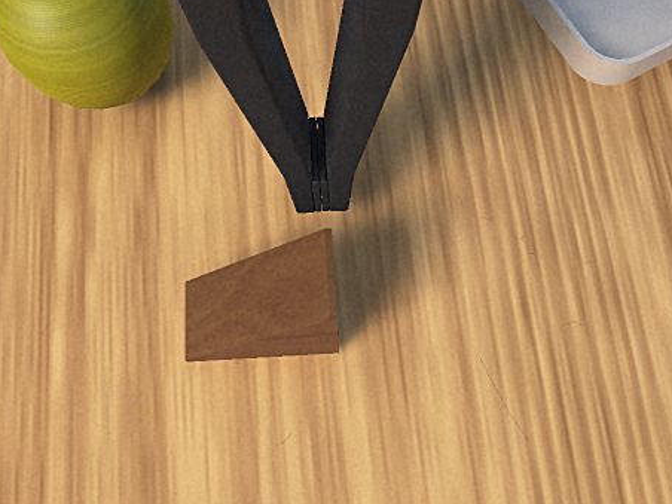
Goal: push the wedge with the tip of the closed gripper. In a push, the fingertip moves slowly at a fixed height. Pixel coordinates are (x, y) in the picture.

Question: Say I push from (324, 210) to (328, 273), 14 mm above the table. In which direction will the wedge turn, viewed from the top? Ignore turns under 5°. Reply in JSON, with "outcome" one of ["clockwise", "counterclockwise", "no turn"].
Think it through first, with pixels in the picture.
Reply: In the picture, it goes mostly down.
The center of mass is at (279, 304).
The push's line passes right of the center of mass.
Pushing down, right of the center of mass, turns it clockwise.
Answer: {"outcome": "clockwise"}
